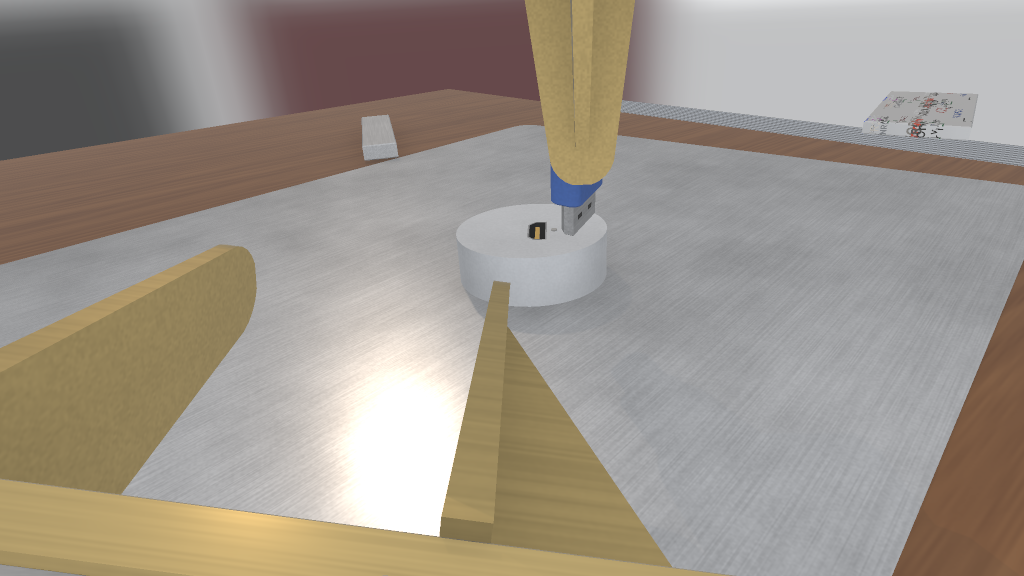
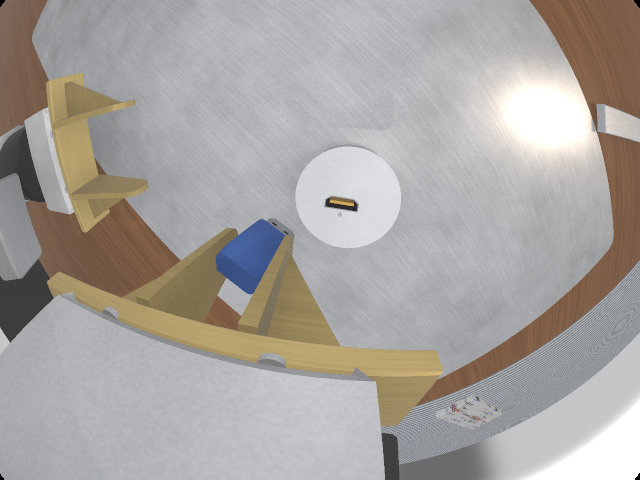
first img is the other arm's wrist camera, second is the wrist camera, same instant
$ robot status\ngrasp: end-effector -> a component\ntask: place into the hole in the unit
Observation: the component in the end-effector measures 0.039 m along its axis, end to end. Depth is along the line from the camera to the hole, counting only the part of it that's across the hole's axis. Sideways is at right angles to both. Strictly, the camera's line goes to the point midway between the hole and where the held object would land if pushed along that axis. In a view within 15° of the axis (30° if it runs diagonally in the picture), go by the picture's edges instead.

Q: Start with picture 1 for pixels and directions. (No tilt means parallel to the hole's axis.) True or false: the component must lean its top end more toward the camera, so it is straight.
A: False

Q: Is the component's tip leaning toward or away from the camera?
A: It's leaning away from the camera.

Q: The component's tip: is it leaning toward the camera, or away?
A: away

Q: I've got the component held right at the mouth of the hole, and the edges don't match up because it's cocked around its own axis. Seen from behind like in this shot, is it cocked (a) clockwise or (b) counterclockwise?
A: a

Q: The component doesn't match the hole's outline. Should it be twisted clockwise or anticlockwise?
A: anticlockwise

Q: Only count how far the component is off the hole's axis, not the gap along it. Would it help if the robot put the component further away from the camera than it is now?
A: Yes

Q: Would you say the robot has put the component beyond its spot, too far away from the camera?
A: No

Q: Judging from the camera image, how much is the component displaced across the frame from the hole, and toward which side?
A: 11.7 mm toward the right

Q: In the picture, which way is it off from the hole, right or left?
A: right
